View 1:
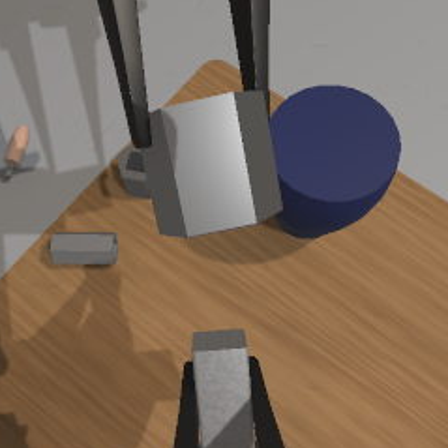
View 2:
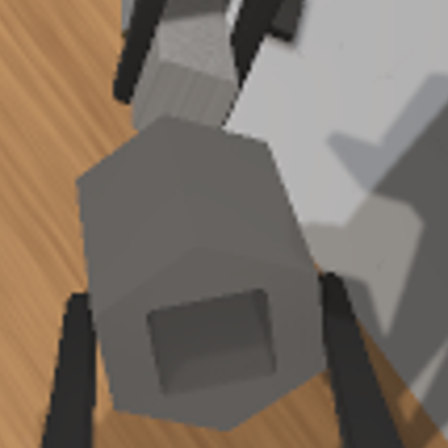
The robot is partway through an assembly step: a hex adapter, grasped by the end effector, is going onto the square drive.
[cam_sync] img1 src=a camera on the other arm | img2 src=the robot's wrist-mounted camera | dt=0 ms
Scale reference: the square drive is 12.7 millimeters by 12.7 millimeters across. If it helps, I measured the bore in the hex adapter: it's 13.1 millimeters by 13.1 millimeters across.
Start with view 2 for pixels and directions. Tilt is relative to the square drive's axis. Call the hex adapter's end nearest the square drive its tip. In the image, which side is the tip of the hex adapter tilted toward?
Left
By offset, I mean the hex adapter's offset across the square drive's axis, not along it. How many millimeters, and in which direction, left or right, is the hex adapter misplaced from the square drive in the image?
2 mm, left
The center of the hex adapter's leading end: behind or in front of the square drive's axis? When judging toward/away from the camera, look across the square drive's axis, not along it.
in front
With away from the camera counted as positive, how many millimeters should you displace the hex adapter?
2 mm
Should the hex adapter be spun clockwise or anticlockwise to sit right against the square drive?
clockwise
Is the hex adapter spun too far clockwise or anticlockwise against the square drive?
anticlockwise
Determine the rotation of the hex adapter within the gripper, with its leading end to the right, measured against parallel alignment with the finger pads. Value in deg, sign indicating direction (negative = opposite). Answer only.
-6
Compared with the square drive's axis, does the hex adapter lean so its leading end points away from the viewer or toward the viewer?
toward
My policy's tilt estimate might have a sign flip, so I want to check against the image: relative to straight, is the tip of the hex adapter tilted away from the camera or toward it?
The tip is tilted toward the camera.
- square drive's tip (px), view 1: (218, 339)
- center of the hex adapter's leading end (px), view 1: (220, 223)
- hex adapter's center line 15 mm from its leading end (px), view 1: (207, 155)
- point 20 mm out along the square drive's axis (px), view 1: (211, 257)
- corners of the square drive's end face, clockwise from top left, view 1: (192, 332), (243, 328), (247, 347), (191, 352)
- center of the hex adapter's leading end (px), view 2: (178, 203)
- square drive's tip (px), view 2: (185, 106)
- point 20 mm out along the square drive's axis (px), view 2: (193, 180)
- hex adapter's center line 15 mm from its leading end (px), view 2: (197, 280)
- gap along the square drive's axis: 28 mm
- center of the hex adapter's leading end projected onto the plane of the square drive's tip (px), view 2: (170, 98)
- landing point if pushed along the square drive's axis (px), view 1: (230, 339)
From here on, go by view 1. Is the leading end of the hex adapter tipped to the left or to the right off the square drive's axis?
right
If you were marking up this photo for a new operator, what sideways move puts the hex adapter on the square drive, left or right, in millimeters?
Left, 3 mm
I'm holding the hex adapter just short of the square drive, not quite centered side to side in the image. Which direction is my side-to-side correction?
Leftward.
